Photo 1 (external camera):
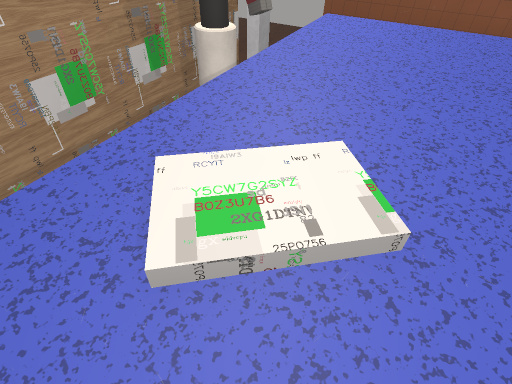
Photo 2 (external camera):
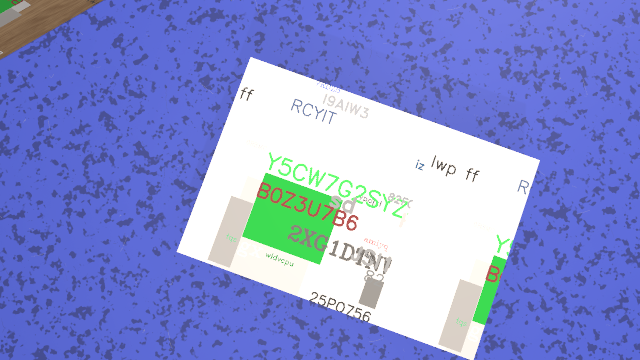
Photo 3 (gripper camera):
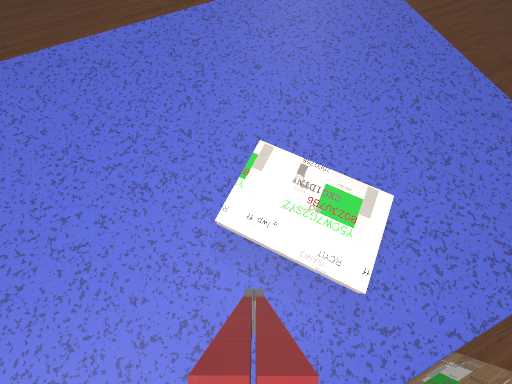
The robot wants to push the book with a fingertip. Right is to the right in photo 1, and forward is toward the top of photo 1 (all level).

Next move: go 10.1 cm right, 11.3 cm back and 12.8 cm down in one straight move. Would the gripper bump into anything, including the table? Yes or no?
Yes
